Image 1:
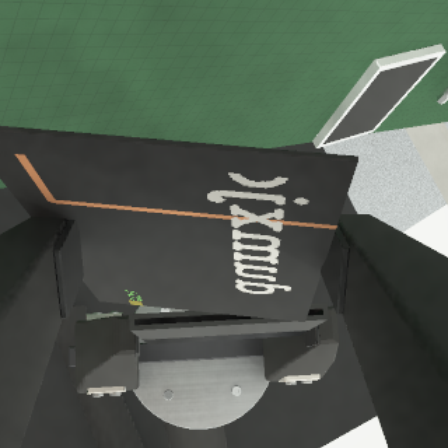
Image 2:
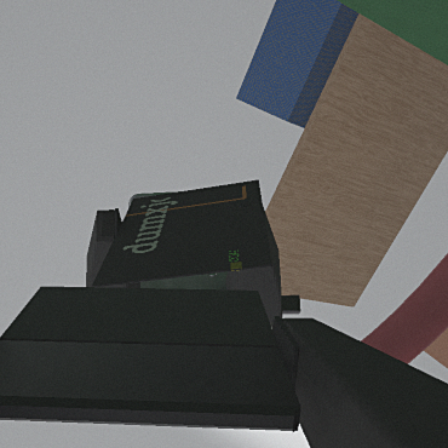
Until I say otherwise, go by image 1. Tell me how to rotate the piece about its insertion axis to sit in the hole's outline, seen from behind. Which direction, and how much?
Counterclockwise, 10 degrees

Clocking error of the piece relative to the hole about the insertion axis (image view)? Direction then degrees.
CW 10 deg

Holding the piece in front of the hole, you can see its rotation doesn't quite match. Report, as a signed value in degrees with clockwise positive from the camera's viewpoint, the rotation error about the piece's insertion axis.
+10 degrees

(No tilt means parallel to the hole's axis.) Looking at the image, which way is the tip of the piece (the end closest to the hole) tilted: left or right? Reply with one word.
right

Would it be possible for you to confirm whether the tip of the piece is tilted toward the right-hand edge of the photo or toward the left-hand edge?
It is tilted toward the right-hand edge.

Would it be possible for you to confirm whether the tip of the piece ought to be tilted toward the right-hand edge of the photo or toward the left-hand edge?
It ought to be tilted toward the left-hand edge.

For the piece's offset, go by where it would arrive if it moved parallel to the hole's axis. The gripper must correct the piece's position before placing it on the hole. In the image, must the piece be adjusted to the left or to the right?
To the right

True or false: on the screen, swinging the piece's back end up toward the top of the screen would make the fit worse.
True

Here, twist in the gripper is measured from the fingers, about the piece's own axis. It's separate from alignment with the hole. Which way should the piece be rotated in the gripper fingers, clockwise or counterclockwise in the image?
Counterclockwise

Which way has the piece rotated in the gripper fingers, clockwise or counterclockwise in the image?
Clockwise
